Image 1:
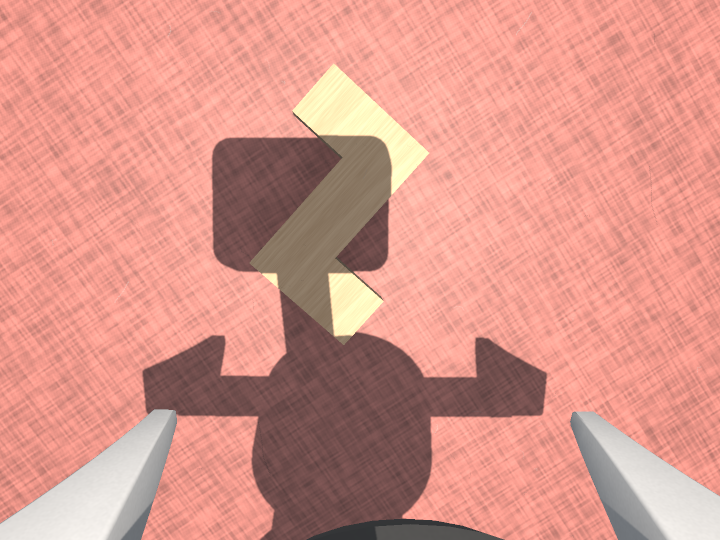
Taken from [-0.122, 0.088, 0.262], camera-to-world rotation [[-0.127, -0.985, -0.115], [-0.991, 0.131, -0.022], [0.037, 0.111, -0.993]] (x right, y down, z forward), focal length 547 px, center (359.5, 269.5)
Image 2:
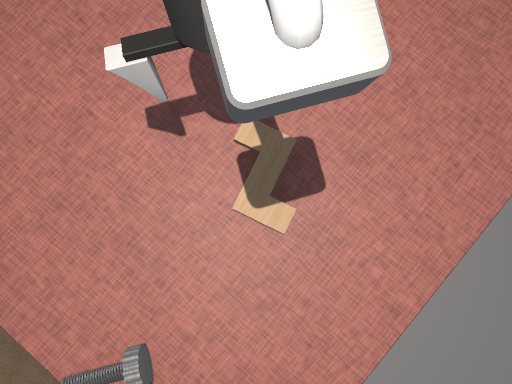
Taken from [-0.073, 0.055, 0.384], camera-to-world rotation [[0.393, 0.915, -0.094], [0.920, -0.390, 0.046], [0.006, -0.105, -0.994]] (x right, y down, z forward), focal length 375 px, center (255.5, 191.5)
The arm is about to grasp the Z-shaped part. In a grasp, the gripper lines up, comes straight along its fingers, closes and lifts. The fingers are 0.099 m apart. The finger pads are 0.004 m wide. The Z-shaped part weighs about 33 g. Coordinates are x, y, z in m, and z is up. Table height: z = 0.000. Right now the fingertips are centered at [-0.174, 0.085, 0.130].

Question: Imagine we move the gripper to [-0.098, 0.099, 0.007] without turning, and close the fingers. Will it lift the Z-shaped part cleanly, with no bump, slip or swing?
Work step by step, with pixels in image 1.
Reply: Open fingertips: [199, 158] and [416, 162]
Their height above the table: 0.007 m
Way in: a finger hits the Z-shaped part at [418, 164].
Answer: No
